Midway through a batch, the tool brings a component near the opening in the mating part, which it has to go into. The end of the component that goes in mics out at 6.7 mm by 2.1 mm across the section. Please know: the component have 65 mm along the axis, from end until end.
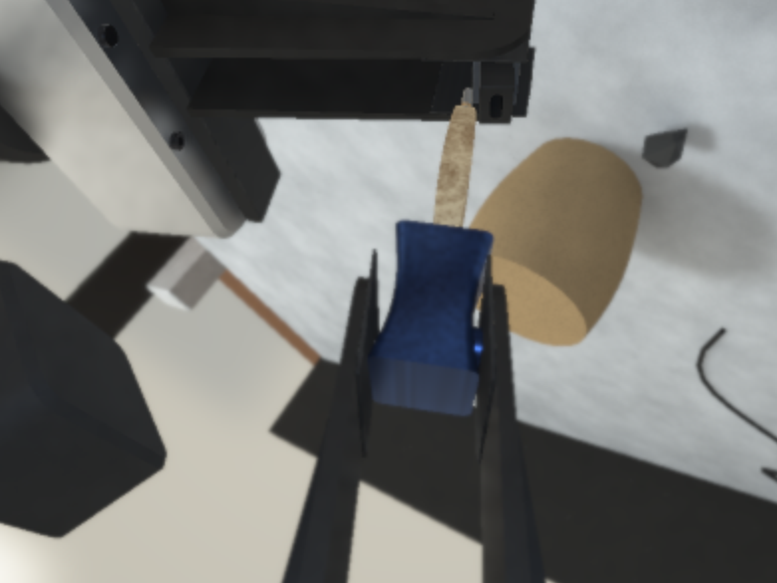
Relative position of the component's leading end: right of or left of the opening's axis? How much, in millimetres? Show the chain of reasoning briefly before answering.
Leading end at (467, 99), opening at (496, 106)
Gap along the axis ≈ 0.4 mm
Pushed straight in, it lands at (467, 98)
Its miss has a component of 28.4 px left
Scale that way ≈ 4.72 px/mm
Offset = 28.4 / 4.72 = 6.0 mm
Answer: 6.0 mm left

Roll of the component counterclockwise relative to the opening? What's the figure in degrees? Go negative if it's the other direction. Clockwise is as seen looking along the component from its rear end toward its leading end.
-3

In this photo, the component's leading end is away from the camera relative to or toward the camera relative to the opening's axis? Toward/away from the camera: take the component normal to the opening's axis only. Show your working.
Leading end at (467, 99), opening at (496, 106)
Gap along the axis ≈ 0.4 mm
Pushed straight in, it lands at (467, 98)
Its miss has a component of 9.3 px toward the camera
Scale that way ≈ 3.38 px/mm
Offset = 9.3 / 3.38 = 2.8 mm
Answer: toward

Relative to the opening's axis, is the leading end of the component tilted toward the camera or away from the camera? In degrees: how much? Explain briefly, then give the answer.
If it were straight, the component would be seen about 45° from end-on
It's seen about 42° from end-on
Its rear end leans 45 - 42 = 3° toward the camera, so its leading end points away from the camera
Answer: 3 degrees away

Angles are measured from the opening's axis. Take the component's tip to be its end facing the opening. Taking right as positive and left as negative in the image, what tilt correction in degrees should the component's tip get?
-6°

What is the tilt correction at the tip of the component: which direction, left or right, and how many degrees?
Left, 6°
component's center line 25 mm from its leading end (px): (453, 189)
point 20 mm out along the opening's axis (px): (497, 181)
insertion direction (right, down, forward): [0.05, -0.84, 0.54]
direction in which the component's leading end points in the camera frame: [0.15, -0.80, 0.58]
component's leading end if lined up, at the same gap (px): (496, 108)
